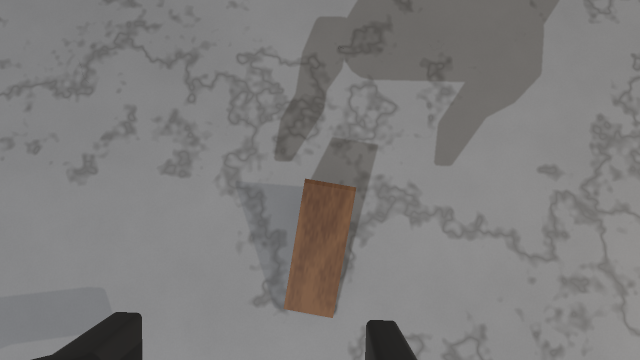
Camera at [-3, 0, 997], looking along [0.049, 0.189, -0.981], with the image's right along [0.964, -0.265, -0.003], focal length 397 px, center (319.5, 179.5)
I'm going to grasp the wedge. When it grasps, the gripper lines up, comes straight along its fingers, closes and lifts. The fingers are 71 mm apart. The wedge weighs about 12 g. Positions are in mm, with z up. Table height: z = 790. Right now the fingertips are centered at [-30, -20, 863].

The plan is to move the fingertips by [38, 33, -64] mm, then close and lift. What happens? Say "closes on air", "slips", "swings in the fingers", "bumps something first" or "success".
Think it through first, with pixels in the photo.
Open fingertips: [262, 225] and [405, 229]
Their height above the table: 9 mm
Way in: clear.
The fingers overlap it by 8 mm from their tips.
Width at the pads: 25 mm
Once gripped, the pads press on it head-on.
Weight: about 12 g
Center of mass: [322, 233]
The pads can hold that.
Answer: success

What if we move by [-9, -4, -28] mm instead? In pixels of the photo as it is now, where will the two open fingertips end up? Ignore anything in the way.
[153, 342] and [338, 348]

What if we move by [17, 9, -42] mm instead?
[219, 288] and [385, 293]

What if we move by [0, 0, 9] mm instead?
[128, 347] and [368, 355]
